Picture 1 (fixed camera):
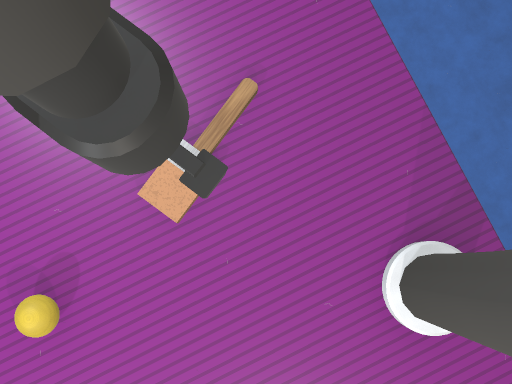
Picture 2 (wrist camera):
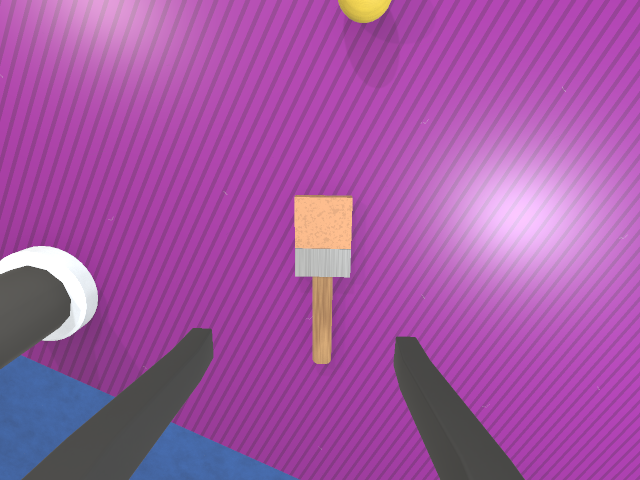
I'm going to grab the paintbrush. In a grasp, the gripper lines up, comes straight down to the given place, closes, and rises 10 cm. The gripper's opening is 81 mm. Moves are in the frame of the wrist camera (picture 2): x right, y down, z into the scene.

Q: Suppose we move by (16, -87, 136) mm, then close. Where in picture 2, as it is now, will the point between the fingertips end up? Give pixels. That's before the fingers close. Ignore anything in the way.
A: (330, 191)

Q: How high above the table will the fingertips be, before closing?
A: 16 mm

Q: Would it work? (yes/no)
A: no
